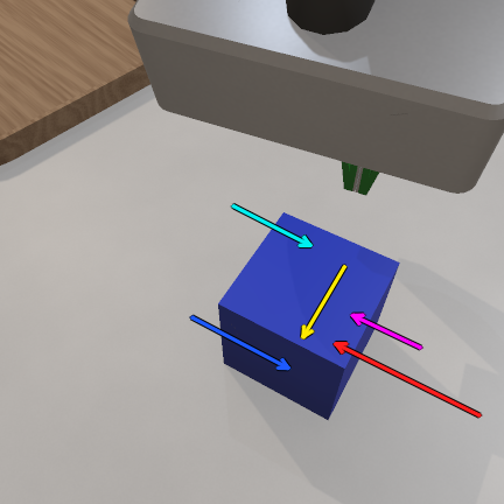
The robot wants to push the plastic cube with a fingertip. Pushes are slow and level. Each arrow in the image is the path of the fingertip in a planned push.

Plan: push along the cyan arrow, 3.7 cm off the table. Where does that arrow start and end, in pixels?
From (233, 206) to (310, 245)

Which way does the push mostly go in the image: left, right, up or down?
right

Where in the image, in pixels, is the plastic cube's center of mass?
(305, 316)

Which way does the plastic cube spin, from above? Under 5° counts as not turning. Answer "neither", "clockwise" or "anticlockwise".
clockwise
